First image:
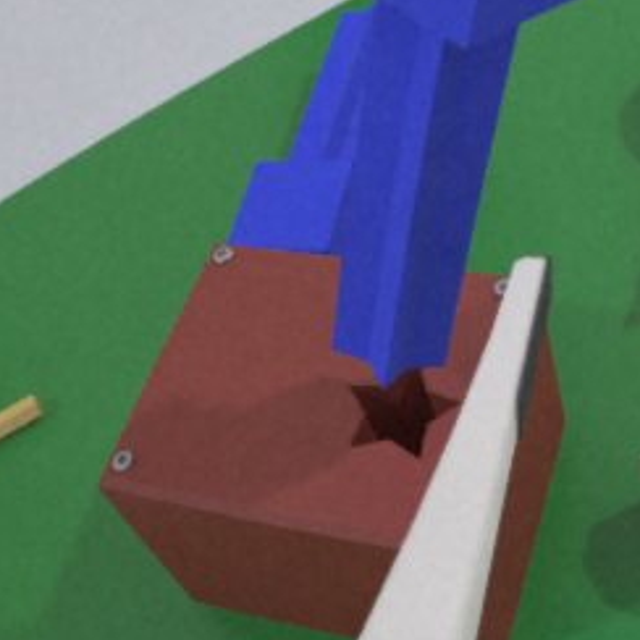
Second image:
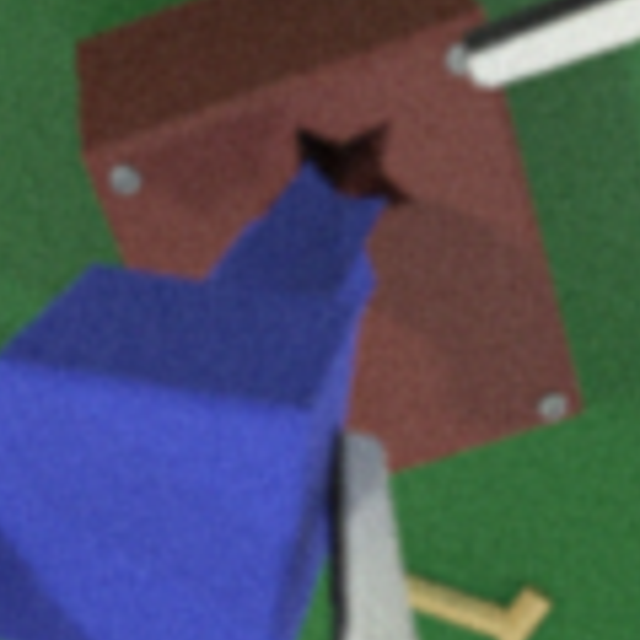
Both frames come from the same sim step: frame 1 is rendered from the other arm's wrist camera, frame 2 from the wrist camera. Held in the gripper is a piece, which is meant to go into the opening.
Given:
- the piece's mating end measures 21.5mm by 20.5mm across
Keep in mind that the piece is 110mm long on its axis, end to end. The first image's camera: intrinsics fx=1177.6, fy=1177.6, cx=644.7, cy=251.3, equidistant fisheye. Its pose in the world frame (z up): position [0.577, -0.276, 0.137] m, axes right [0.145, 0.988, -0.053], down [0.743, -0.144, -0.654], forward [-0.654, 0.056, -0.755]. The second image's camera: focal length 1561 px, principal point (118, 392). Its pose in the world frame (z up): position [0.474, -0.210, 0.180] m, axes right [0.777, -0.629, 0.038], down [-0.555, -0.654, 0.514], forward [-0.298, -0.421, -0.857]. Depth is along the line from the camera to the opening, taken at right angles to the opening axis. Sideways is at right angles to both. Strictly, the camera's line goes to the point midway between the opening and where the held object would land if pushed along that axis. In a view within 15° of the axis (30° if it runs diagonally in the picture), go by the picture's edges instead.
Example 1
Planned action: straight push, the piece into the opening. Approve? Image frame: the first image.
No. Tilt the piece's tail end 21 degrees left and 2 degrees closer to the camera, pivoting on its leading end. Roll it 23 degrees counterclockwise, as seen from its tail end. Move the piece 2.7 mm left and 4.6 mm closer to the camera. Then guide it straight in.

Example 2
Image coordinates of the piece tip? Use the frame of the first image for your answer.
(389, 346)

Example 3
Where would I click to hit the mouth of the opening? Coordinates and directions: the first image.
(398, 408)

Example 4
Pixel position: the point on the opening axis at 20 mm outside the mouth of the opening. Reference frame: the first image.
(375, 348)

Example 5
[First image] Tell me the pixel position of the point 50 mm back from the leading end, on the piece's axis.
(426, 128)

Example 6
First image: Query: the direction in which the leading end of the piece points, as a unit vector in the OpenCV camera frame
[-0.26, 0.76, 0.60]

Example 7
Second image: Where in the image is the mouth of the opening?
(340, 184)

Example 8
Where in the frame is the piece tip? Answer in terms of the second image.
(321, 233)

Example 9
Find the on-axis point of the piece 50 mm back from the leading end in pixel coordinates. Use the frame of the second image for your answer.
(260, 332)

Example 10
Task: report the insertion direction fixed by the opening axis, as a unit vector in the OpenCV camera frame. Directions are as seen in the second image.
[-0.04, -0.51, 0.86]

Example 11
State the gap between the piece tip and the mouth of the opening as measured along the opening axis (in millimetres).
13.4 mm

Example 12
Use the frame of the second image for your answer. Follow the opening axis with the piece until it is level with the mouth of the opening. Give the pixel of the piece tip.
(309, 197)

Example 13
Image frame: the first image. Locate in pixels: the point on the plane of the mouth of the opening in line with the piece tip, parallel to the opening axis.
(404, 386)
